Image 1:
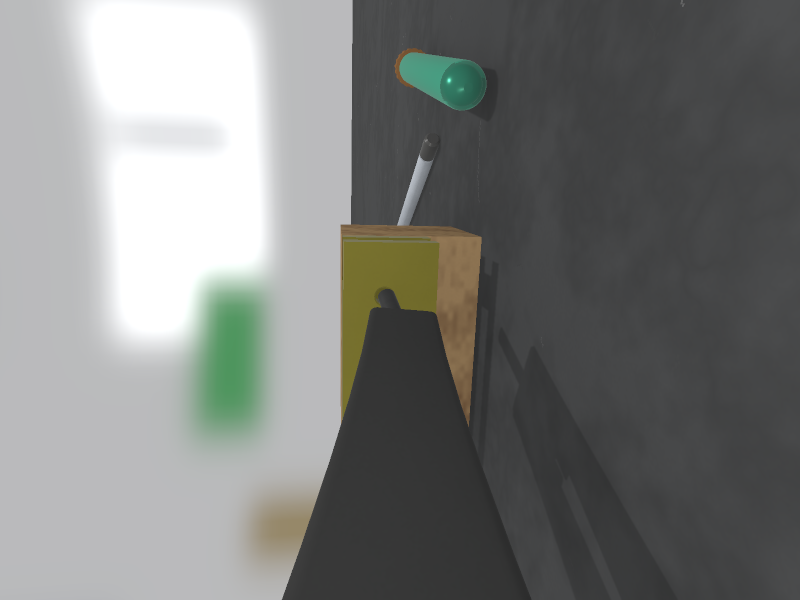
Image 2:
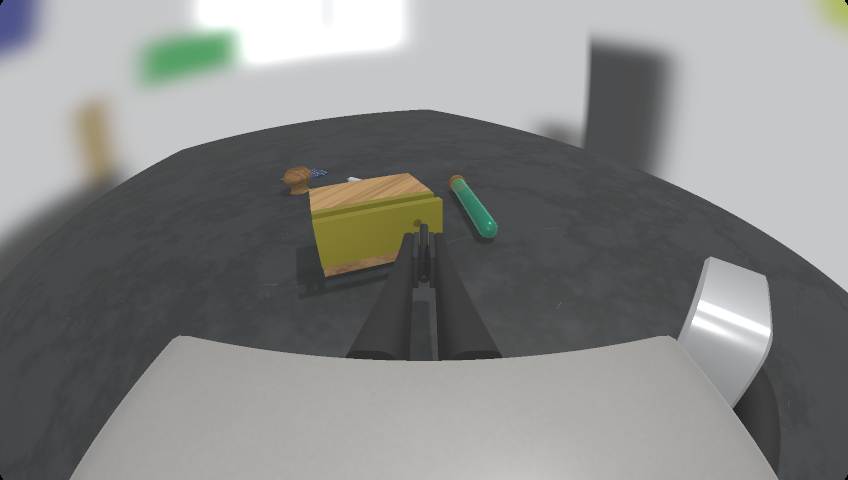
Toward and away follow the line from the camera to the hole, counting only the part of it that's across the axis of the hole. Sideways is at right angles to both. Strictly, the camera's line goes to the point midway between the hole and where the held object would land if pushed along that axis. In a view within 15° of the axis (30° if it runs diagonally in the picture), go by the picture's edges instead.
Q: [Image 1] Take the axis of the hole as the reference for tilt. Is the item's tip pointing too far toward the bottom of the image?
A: No
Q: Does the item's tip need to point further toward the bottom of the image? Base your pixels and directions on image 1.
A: Yes
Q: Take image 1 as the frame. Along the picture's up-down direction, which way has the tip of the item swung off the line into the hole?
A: Upward
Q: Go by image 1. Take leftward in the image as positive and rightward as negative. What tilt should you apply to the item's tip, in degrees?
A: -7°
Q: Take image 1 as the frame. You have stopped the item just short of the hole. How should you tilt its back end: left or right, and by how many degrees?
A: Left, 7°
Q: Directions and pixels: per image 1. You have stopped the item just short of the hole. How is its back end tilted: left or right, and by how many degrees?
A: Right, 7°
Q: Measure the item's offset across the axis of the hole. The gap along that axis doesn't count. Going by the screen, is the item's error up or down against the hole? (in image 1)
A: The error is up on the screen.
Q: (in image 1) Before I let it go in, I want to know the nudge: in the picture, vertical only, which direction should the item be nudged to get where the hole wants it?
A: Down
